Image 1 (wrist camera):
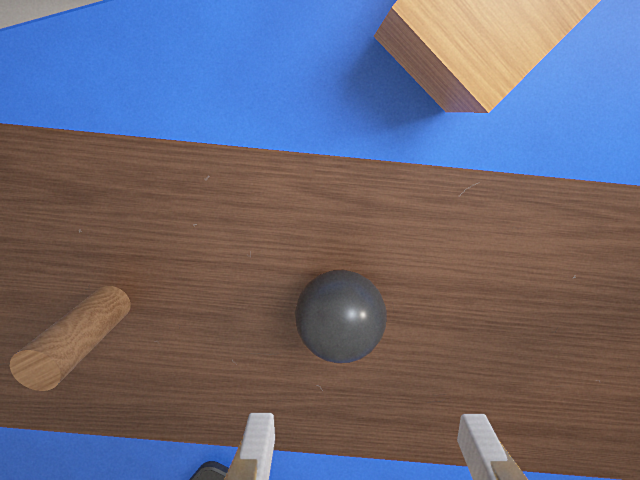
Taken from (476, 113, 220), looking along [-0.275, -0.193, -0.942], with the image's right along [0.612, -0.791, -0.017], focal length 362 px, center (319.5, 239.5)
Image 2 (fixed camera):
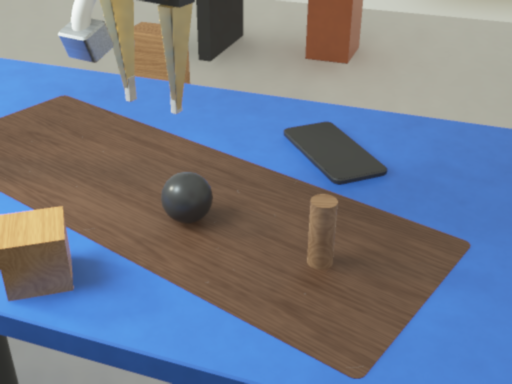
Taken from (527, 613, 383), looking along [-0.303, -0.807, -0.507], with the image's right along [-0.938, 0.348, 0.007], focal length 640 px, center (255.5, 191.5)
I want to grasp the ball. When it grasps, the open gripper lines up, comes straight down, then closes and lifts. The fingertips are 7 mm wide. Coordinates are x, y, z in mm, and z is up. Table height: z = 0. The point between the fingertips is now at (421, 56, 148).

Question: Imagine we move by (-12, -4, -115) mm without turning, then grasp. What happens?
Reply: A finger catches its edge, and pushes it aside.

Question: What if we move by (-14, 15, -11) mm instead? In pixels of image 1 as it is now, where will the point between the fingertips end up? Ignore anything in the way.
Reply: (293, 399)

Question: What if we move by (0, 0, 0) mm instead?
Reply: (365, 426)

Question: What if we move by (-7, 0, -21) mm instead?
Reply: (344, 387)

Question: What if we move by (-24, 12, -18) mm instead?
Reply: (283, 407)

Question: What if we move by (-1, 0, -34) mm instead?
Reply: (354, 348)

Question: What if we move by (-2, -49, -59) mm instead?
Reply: (433, 373)

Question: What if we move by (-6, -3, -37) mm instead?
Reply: (352, 356)

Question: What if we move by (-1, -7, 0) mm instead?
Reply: (385, 441)
